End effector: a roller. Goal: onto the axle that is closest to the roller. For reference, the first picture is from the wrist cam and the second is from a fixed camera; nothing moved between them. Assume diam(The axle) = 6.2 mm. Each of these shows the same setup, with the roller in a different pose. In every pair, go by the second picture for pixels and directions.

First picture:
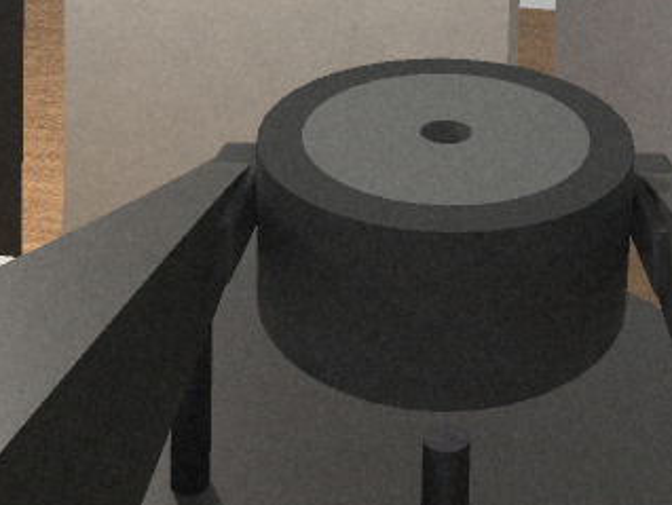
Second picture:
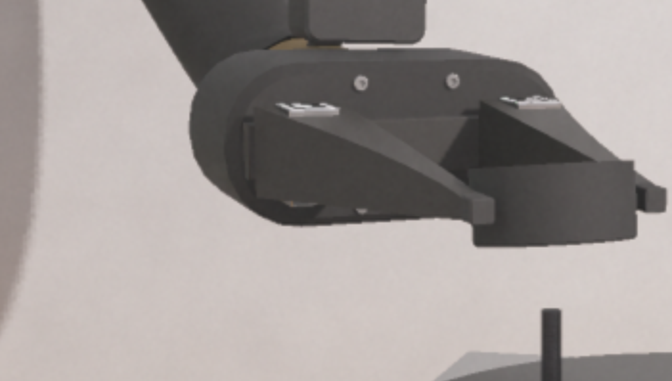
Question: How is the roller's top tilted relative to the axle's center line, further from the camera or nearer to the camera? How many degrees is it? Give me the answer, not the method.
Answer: Further, 6.1°

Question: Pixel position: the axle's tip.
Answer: [551, 310]

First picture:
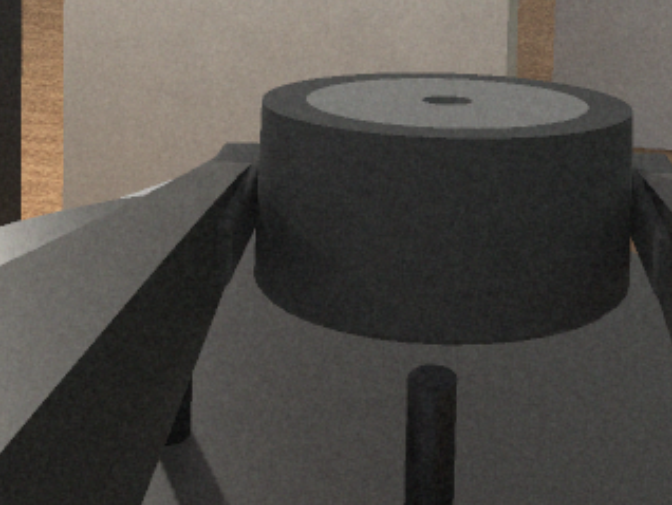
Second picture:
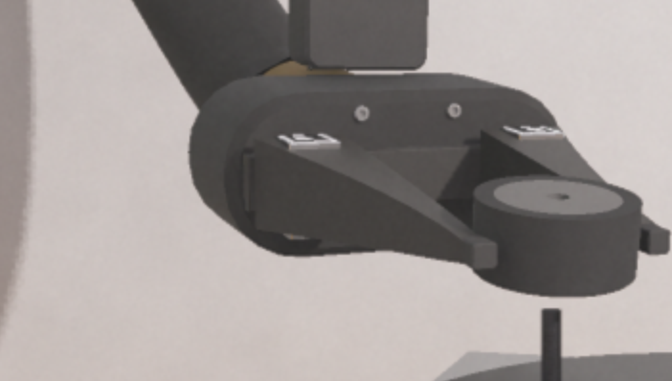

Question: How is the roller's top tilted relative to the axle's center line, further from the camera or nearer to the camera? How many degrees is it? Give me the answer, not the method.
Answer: Nearer, 7.8°

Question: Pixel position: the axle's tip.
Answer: [551, 310]

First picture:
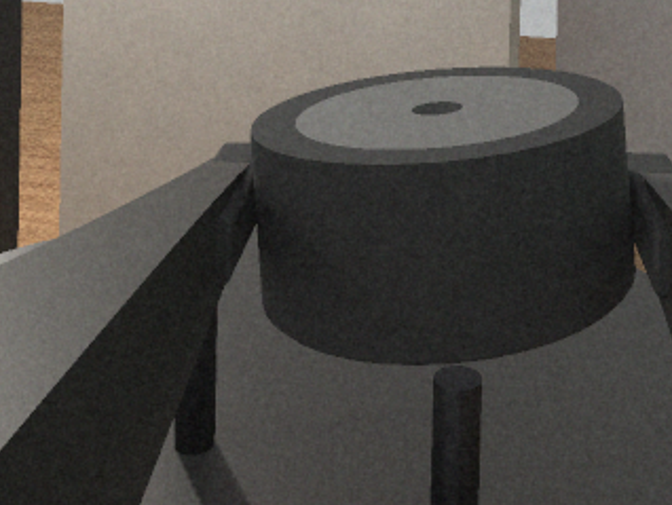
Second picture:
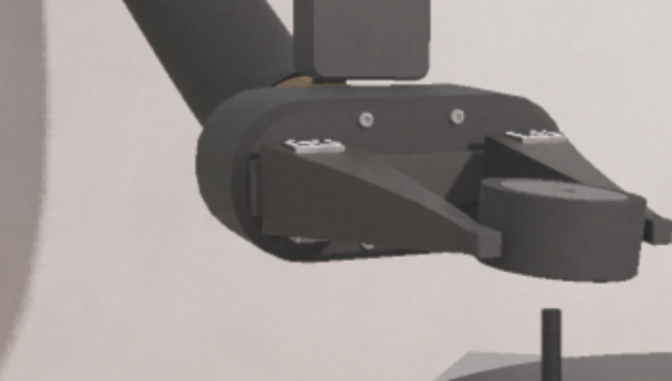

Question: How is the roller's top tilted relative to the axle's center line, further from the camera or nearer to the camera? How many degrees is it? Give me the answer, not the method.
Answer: Further, 0.3°

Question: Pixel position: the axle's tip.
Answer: [551, 310]

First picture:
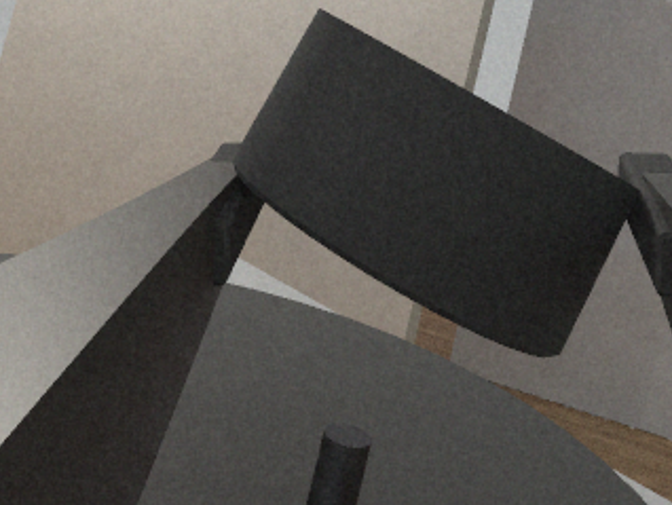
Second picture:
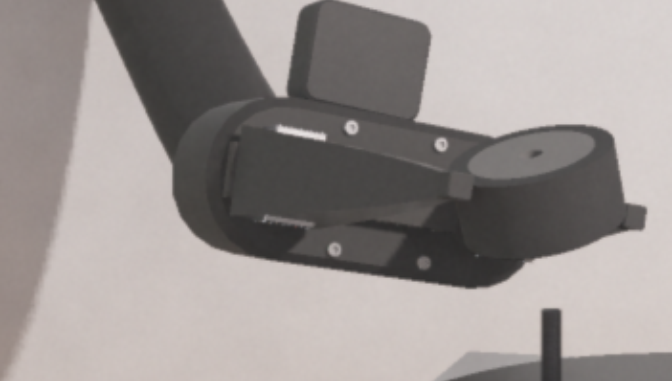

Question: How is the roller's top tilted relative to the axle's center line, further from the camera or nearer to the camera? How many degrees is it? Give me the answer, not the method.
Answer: Nearer, 13.5°

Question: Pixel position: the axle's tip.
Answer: [551, 310]

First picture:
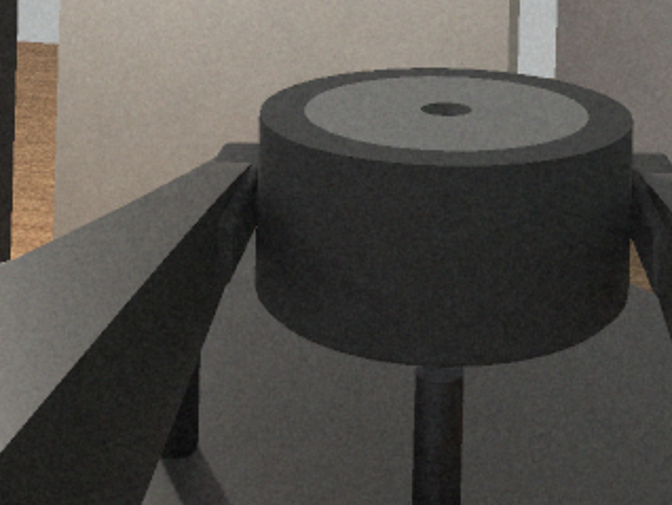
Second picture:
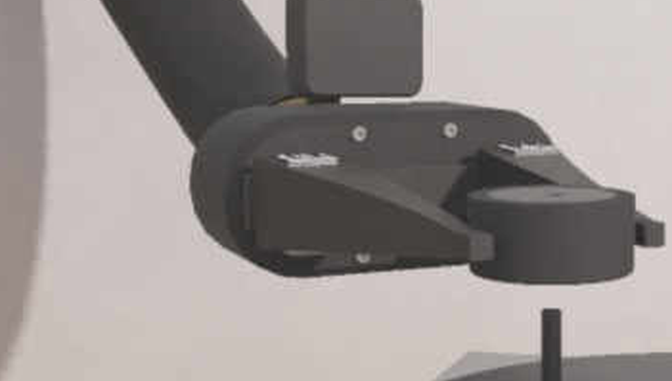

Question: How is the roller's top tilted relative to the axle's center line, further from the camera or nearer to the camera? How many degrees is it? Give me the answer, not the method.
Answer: 0.0°

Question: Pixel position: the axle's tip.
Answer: [551, 310]
